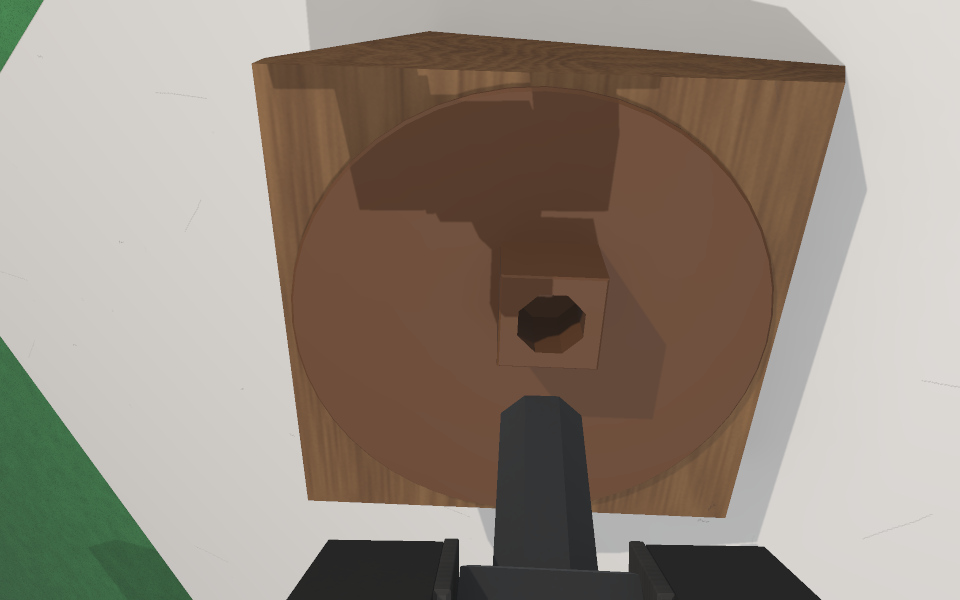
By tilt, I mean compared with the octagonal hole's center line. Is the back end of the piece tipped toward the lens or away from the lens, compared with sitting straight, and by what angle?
Away from the lens, 2°
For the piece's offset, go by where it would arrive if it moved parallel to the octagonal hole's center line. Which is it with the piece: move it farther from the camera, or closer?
Move it closer to the camera, 1.8 mm.
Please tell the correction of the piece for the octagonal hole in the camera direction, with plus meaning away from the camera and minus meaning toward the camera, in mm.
-1.8 mm
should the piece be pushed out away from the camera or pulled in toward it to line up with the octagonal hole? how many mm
pulled in toward the camera, 1.8 mm
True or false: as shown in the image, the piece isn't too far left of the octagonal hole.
False
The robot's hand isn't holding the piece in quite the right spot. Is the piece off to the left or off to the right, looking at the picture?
It's off to the left.
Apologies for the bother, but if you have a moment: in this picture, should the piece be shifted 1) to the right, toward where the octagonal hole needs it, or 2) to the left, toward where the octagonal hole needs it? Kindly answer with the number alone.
1
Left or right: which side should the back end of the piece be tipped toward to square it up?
Right
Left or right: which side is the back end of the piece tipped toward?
Left
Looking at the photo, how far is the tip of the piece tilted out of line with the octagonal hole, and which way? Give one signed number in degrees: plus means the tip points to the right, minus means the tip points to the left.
2°
